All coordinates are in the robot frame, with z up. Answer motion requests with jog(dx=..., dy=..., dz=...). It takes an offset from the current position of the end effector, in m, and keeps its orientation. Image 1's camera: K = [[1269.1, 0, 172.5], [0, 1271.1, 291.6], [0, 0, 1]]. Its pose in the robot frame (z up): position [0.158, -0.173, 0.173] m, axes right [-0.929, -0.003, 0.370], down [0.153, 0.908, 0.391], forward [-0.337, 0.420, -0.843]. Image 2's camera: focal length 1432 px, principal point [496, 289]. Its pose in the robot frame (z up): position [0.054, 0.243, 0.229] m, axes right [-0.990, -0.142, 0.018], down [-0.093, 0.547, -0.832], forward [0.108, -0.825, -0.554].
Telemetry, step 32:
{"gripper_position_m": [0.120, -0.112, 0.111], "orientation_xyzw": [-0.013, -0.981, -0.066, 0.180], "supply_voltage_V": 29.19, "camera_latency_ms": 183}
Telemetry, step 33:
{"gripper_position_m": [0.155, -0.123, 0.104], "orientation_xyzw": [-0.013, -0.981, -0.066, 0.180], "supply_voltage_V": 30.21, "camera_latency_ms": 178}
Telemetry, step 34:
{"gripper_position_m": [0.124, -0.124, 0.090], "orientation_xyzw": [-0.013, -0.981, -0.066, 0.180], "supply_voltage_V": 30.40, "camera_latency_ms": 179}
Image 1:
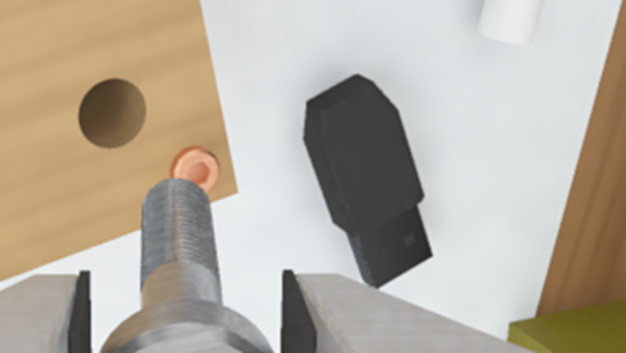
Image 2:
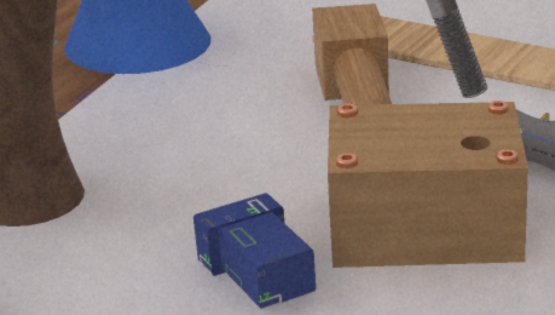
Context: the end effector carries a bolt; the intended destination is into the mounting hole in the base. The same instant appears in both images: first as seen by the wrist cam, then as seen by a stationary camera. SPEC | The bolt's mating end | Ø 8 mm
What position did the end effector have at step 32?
[0.120, -0.112, 0.111]
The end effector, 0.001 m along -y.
jog(dx=0.000, dy=-0.001, dz=0.000)
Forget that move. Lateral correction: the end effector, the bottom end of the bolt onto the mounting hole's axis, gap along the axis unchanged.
jog(dx=0.001, dy=-0.006, dz=0.000)
